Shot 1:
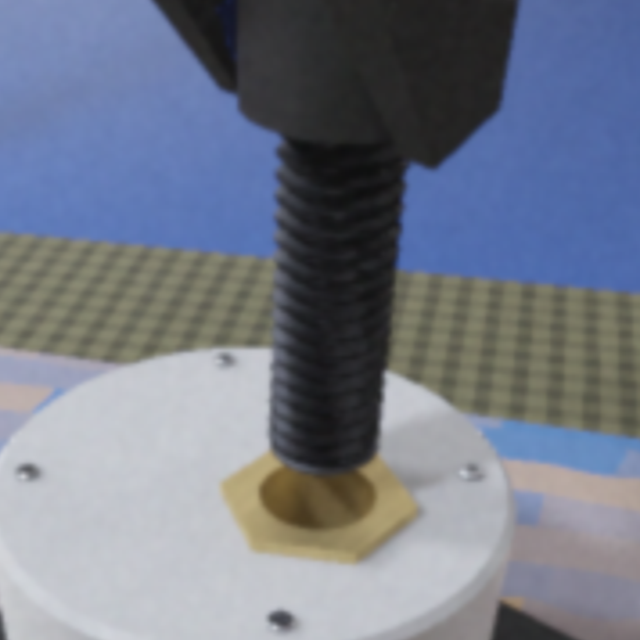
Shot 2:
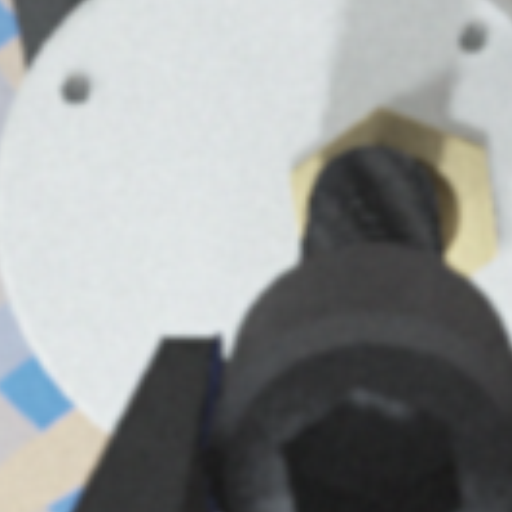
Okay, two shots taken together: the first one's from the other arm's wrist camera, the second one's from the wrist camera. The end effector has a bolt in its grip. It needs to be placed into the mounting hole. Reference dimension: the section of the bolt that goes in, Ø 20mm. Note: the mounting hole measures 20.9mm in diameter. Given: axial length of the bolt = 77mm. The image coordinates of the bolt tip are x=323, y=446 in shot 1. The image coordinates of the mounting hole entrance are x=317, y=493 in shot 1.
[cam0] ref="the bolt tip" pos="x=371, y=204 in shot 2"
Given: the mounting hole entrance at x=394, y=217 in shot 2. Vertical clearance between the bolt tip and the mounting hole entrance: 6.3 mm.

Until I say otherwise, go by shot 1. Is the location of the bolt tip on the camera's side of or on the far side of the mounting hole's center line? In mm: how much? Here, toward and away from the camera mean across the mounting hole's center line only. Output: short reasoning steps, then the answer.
Shot 1: tip at x=323, y=446, mounting hole at x=317, y=493
Shot 2: tip at x=371, y=204, mounting hole at x=394, y=217
Let g be the gap along the axis, d the offset away from shot 1's camera, and s the offset to the right in shot 1
s ≈ 0.5 mm
In shot 1 it looks 8.3 mm out along the axis: 0.81 g + 0.59 d = 8.3
In shot 2 it looks -2.1 mm out along the axis: 0.33 g - 0.71 d - 0.62 s = -2.1
Solving: g = 6.3 mm, d = 5.4 mm
So: 5.4 mm to the far side
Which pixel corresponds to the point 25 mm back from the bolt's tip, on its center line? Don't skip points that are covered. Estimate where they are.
x=332, y=315
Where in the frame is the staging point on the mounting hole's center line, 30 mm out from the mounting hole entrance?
x=327, y=339
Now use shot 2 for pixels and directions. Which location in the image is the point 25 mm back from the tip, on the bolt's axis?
x=371, y=266
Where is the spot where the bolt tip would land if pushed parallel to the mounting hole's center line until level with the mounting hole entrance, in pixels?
x=371, y=191
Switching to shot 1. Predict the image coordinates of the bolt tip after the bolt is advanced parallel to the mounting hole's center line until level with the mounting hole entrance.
x=321, y=475
